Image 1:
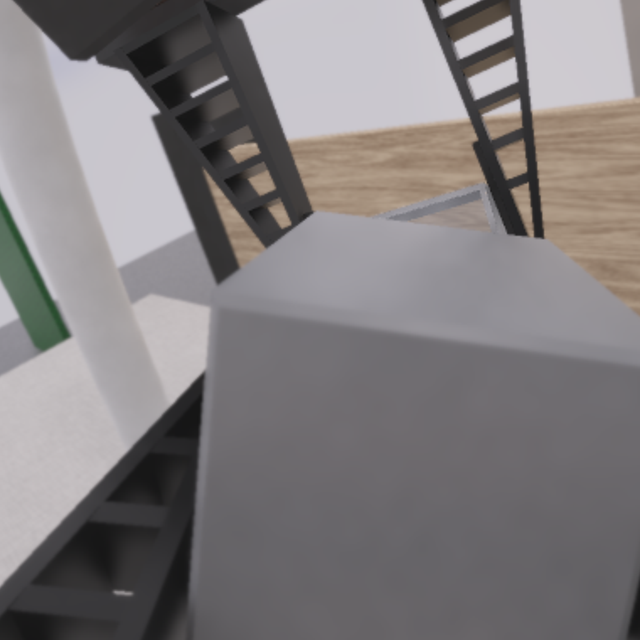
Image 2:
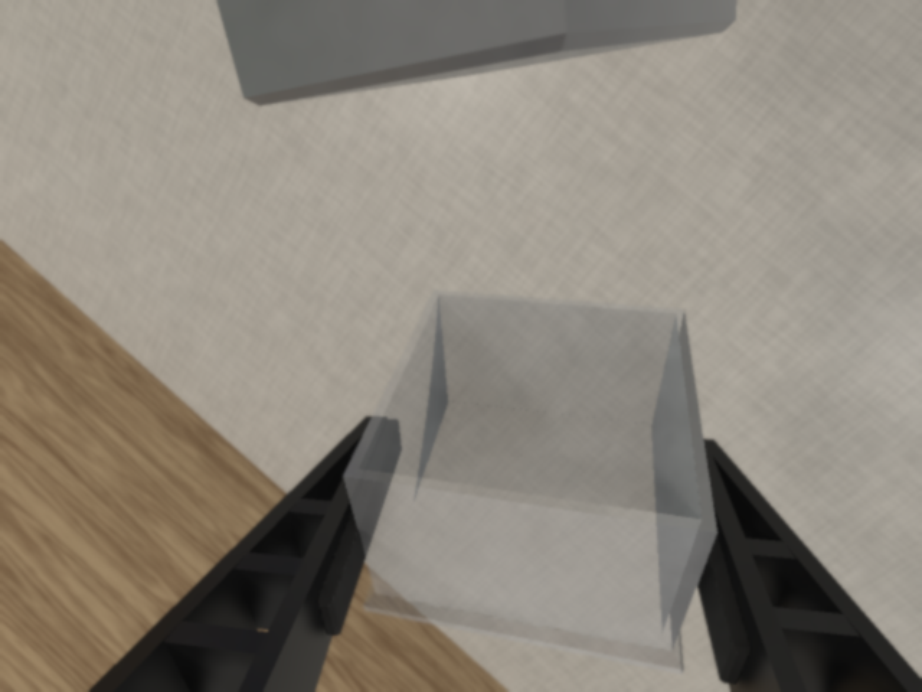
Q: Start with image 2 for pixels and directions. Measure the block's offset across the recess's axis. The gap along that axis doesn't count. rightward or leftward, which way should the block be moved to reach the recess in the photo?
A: rightward
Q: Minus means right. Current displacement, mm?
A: 5 mm
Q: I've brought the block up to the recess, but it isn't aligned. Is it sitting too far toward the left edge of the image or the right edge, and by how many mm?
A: The left edge, 5 mm
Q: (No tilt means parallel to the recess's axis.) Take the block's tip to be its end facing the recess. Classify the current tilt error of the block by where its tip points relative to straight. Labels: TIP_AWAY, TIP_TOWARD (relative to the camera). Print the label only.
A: TIP_TOWARD
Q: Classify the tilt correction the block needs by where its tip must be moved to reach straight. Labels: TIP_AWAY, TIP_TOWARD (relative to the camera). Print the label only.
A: TIP_AWAY
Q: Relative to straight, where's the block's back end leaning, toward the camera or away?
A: It's leaning away from the camera.
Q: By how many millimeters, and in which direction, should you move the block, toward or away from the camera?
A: 5 mm toward the camera
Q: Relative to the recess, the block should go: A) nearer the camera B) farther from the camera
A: A
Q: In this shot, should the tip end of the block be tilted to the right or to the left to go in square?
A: It should be tilted to the left.
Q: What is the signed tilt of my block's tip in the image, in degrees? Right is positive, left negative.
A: 6°
